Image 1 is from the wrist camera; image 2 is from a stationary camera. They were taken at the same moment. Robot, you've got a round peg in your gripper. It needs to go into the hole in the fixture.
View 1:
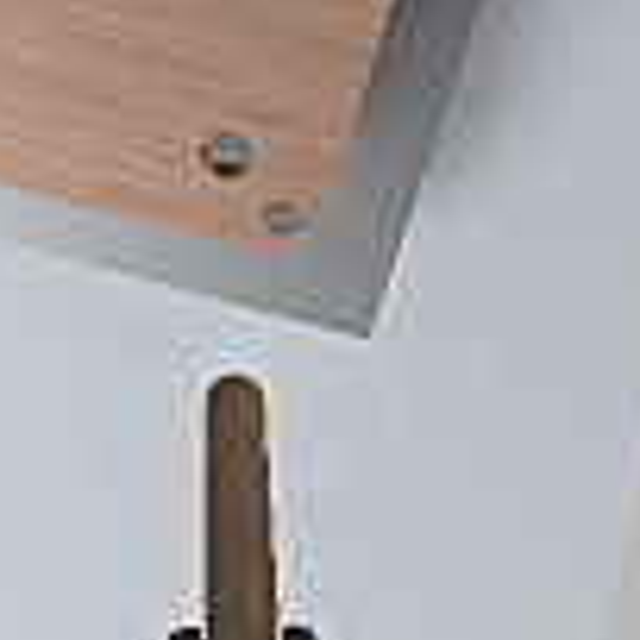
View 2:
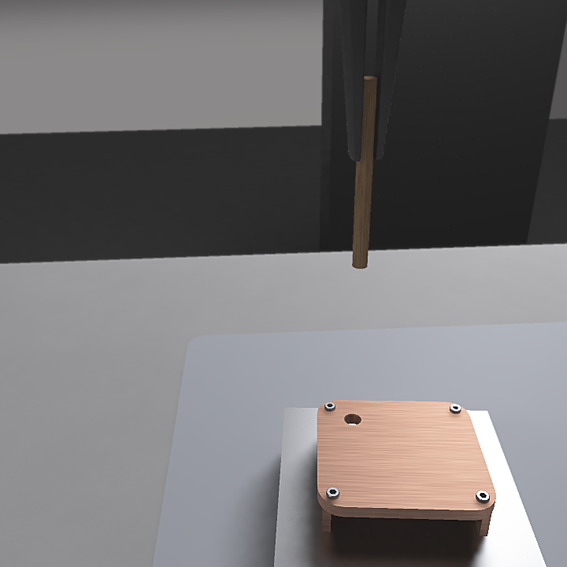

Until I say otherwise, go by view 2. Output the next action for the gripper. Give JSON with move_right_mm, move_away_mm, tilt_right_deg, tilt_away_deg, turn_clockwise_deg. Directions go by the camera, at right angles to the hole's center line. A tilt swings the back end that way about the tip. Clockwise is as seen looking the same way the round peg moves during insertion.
{"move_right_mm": 0.1, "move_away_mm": 0.1, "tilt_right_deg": 0, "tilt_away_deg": 0, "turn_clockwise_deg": 0}
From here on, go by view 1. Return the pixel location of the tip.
(235, 401)
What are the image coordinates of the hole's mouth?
(228, 154)
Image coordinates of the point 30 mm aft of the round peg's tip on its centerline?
(239, 584)
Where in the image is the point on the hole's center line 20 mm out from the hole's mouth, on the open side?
(229, 207)
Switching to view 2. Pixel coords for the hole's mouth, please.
(352, 419)
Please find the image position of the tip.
(359, 265)
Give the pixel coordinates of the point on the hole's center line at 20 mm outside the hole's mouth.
(354, 380)
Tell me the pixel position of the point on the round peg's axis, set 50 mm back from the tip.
(366, 127)
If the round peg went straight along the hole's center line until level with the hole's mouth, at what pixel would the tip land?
(352, 419)
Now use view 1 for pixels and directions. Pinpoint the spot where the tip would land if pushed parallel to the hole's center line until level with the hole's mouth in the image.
(229, 153)
